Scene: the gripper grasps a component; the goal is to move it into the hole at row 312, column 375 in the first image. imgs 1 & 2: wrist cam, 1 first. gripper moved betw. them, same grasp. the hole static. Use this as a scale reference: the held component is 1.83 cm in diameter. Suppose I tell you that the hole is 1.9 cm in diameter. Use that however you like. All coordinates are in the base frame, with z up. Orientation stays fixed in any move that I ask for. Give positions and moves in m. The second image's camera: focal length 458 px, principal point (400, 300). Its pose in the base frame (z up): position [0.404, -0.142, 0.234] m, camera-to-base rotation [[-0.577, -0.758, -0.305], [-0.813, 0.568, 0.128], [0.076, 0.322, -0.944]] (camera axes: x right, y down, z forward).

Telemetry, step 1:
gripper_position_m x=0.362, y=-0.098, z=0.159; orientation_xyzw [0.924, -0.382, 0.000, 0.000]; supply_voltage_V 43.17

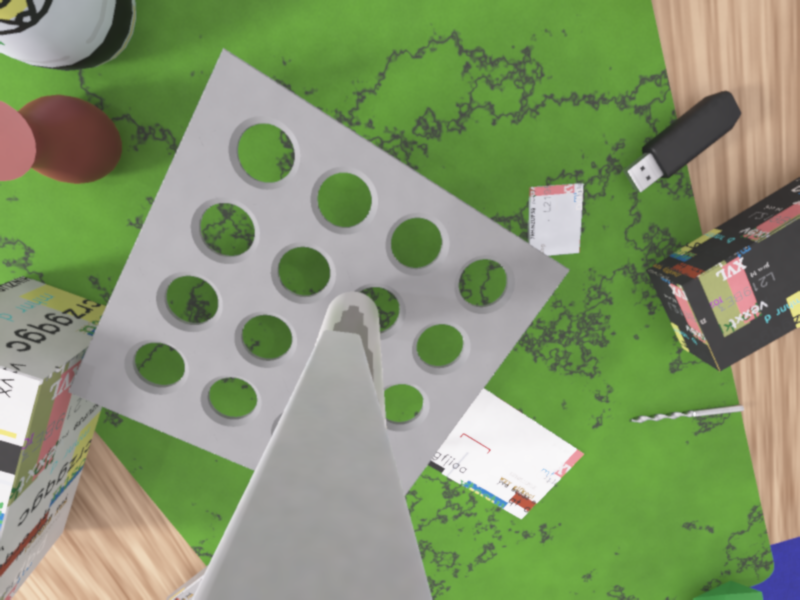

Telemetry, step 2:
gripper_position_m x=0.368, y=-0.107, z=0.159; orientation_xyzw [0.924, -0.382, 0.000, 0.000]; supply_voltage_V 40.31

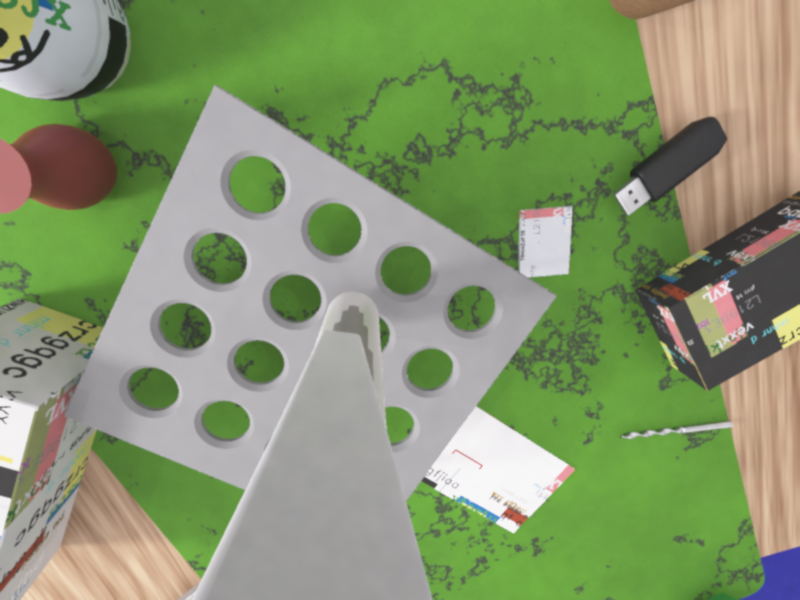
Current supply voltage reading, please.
40.31 V
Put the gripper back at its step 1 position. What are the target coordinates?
x=0.362, y=-0.098, z=0.159
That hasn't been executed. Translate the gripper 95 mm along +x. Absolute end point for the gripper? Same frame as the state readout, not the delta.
x=0.463, y=-0.107, z=0.159
